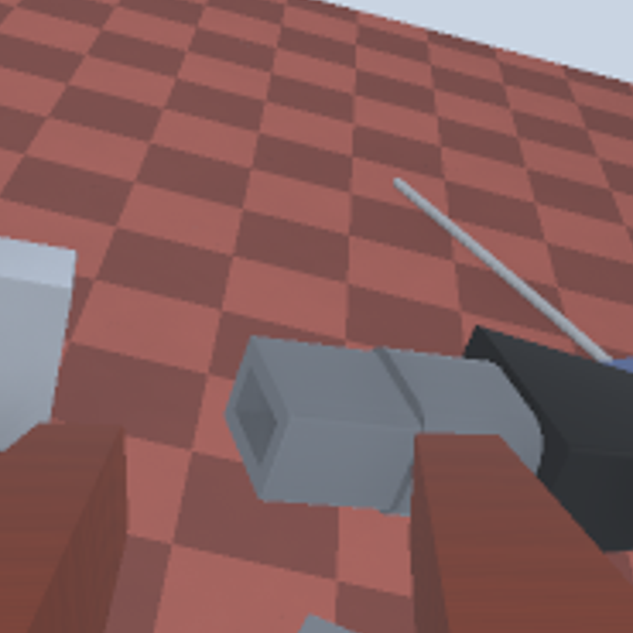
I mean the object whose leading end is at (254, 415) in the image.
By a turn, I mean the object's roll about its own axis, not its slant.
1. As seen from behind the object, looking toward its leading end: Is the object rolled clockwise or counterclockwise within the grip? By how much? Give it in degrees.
Counterclockwise, 15°
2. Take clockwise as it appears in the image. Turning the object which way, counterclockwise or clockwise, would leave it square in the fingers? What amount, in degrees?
Counterclockwise, 15°
